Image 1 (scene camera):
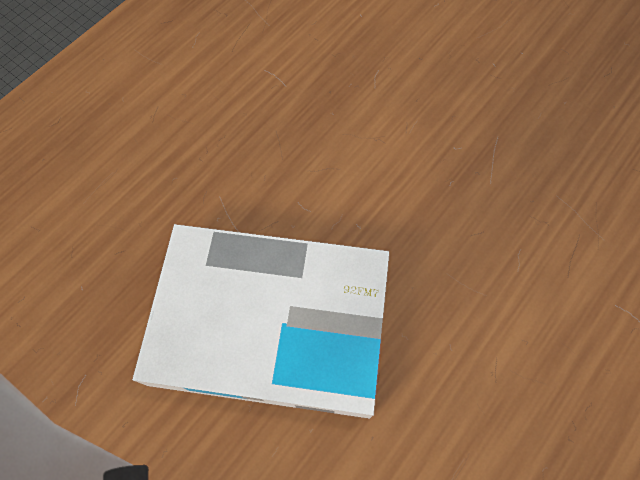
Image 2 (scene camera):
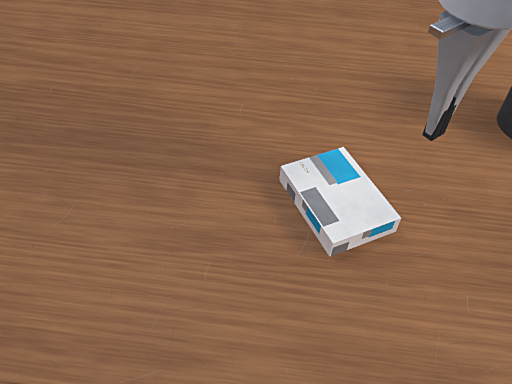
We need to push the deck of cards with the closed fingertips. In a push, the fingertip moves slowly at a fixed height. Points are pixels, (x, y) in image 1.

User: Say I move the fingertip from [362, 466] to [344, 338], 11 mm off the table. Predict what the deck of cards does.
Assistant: It slides, and turns counterclockwise by about 30° (seen from above).
